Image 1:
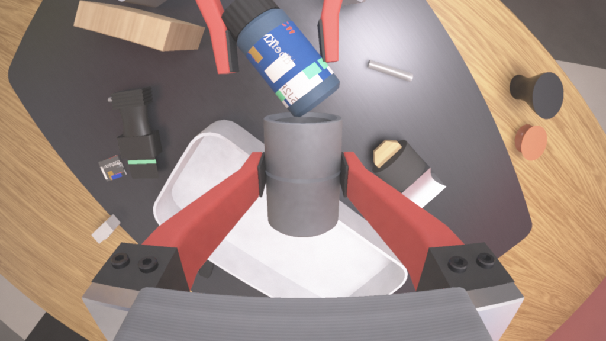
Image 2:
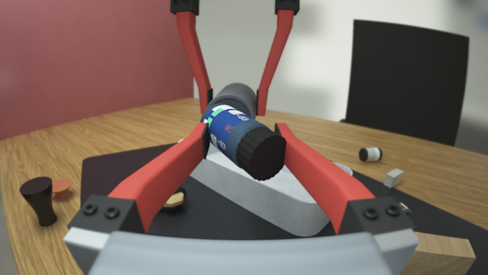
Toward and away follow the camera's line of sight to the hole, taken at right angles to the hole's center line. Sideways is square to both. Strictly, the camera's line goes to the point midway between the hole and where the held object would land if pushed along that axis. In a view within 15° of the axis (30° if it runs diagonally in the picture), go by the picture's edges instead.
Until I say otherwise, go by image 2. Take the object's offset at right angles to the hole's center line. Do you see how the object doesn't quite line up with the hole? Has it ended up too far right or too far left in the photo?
It's ended up too far left.
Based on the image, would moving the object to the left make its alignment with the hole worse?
Yes
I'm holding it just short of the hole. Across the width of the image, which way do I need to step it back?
To the right.
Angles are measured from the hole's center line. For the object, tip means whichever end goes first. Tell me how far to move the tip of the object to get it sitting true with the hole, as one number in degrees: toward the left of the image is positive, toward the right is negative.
-34°
